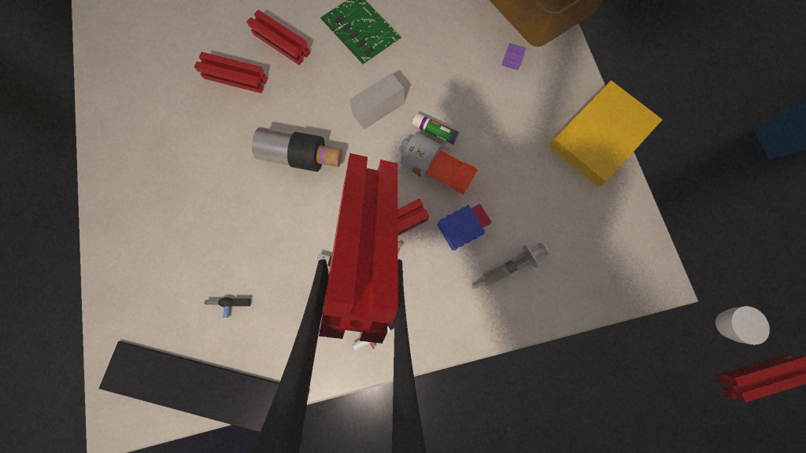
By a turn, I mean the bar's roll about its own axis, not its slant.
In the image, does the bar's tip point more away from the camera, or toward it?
Away
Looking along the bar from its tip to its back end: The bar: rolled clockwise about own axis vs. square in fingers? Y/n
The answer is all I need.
No
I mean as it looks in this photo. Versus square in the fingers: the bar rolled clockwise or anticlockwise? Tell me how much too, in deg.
15° clockwise
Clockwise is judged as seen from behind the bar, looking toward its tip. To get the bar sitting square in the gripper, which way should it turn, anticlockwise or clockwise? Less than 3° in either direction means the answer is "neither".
Anticlockwise
